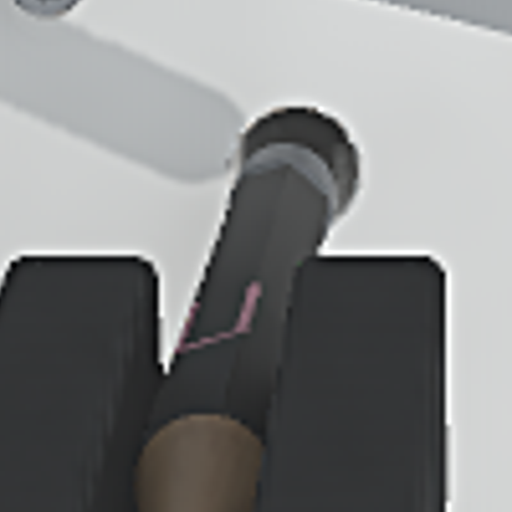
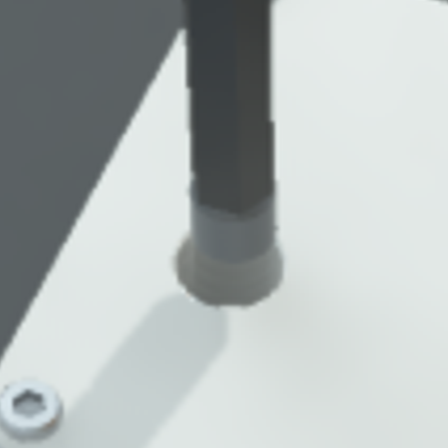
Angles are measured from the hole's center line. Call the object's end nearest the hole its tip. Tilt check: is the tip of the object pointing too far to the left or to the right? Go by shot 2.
right

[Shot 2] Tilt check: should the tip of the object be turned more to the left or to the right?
left

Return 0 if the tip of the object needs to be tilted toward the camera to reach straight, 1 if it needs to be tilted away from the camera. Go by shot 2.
1
